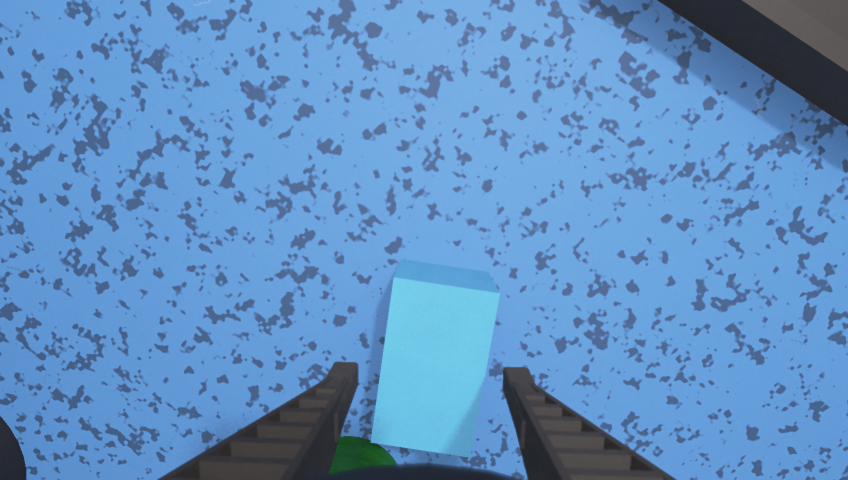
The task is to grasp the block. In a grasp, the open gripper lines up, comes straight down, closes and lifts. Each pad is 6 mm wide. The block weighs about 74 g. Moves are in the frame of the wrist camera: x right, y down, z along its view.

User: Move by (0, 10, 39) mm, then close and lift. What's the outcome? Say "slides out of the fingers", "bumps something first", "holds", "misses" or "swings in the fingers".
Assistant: holds
